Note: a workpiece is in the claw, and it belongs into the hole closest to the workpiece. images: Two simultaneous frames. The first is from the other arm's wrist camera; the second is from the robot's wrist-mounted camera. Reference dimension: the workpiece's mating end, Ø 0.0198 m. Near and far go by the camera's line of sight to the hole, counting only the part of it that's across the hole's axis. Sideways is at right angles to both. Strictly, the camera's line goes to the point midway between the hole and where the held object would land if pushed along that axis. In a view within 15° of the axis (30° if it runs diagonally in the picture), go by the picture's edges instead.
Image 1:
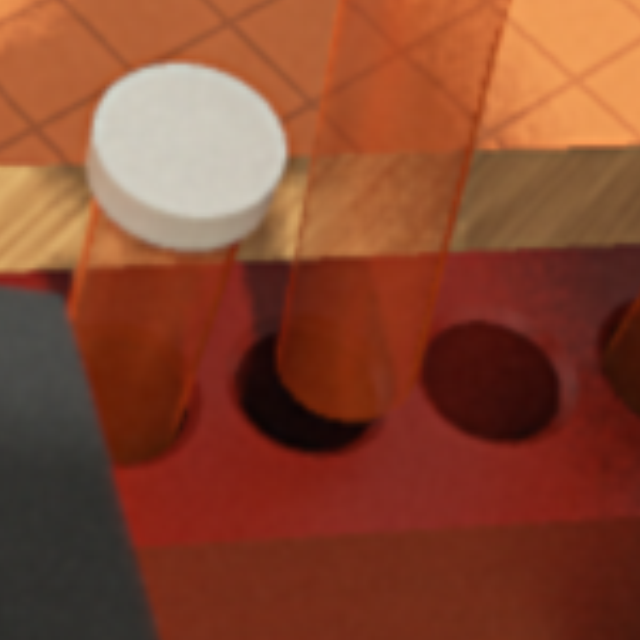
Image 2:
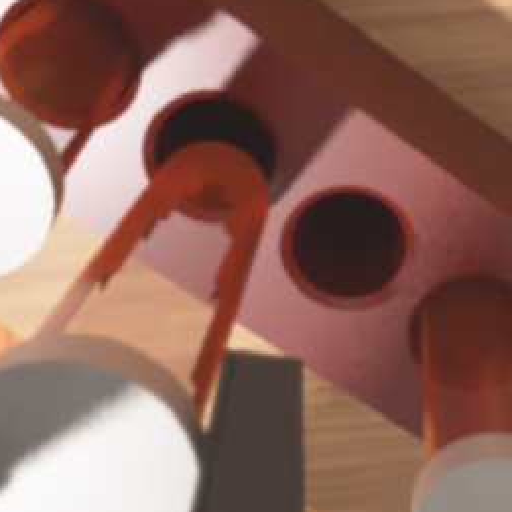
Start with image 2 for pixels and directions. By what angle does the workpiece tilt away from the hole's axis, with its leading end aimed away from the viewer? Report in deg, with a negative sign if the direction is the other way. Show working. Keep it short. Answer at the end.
If it were straight, the workpiece would be seen about 23° from end-on
It's seen about 15° from end-on
Its tail end leans 23 - 15 = 8° toward the viewer, so its leading end points away from the viewer
Final answer: +8

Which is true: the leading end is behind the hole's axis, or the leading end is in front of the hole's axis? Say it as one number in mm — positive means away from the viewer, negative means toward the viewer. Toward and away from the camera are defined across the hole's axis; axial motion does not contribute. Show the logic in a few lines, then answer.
Image 2: leading end at (212, 198), hole at (214, 158)
Image 1: leading end at (345, 369), hole at (308, 383)
Let g be the gap along the axis, d the offset away from image 2's camera, and s the offset to the right in image 2
s ≈ 2.1 mm
In image 2 it looks 6.4 mm out along the axis: 0.37 g + 0.93 d - 0.01 s = 6.4
In image 1 it looks 3.9 mm out along the axis: 0.57 g - 0.58 d + 0.59 s = 3.9
Solving: g = 8.3 mm, d = 3.6 mm
Final answer: +3.6
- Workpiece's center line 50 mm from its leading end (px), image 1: (398, 122)
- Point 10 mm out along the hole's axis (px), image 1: (323, 347)
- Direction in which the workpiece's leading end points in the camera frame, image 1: [0.00, 0.69, 0.72]
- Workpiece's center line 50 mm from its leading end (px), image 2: (166, 286)
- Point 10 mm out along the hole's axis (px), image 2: (206, 179)
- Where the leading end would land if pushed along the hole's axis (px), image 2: (218, 180)
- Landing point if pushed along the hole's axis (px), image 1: (331, 399)
